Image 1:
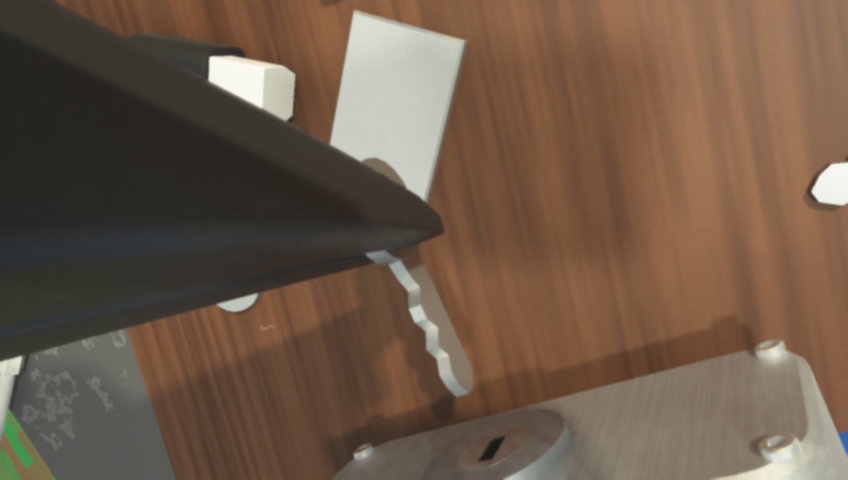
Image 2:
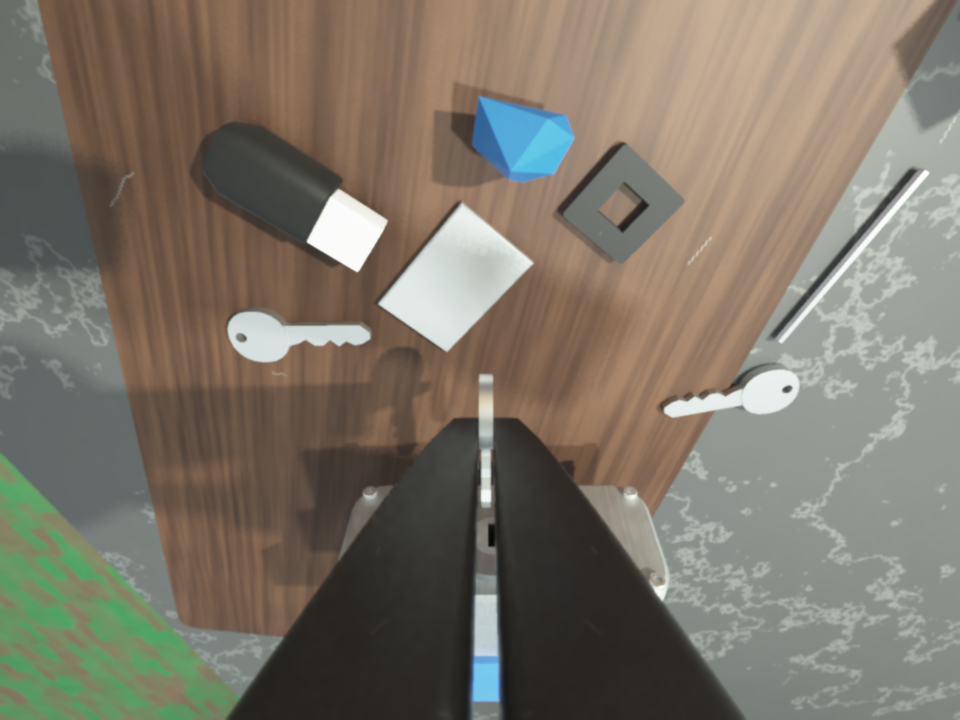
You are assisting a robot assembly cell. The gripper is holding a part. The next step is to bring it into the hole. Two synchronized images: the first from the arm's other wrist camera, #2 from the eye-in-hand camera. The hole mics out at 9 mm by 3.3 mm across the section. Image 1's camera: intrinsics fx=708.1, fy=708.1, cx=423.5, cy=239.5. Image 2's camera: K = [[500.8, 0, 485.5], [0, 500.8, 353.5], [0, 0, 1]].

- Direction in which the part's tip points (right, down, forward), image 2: [0.00, 0.84, 0.55]
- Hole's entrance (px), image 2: [493, 535]
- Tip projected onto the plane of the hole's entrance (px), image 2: [486, 526]
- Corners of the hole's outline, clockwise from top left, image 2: [488, 523], [497, 523], [498, 546], [488, 546]
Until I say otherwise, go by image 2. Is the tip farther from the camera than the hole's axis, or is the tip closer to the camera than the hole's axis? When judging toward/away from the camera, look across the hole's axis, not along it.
Farther
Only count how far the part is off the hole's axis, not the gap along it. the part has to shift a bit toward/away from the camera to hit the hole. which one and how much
toward, 3.5 mm
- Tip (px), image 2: [486, 504]
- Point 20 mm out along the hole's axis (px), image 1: [449, 354]
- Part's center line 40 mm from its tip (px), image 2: [486, 408]
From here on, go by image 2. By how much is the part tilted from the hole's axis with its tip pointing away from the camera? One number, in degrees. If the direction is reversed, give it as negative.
0
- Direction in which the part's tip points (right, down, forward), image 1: [0.41, 0.91, 0.08]
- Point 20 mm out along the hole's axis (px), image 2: [493, 493]
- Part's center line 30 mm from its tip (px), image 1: [401, 253]
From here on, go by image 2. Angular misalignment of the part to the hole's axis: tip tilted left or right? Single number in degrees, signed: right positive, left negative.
0
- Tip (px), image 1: [465, 392]
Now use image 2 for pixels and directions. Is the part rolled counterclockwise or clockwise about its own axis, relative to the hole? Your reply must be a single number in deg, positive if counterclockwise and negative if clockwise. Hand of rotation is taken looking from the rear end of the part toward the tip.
0
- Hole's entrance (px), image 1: [492, 448]
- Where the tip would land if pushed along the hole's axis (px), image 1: [487, 441]
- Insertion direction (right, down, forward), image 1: [0.41, 0.91, 0.08]
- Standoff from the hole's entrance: 10.9 mm
